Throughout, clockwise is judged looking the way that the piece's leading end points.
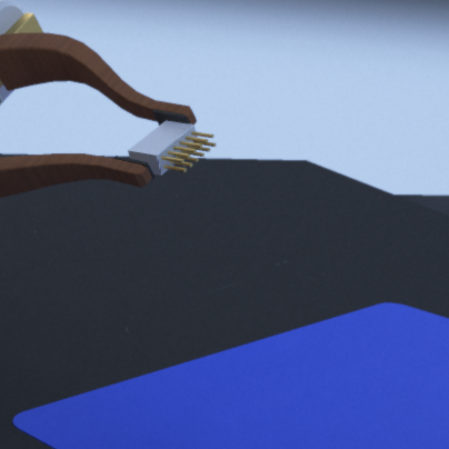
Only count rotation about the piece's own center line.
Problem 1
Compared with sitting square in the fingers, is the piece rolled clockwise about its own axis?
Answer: no
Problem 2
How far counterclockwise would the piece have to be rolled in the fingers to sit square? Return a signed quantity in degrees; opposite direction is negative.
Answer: -14.1
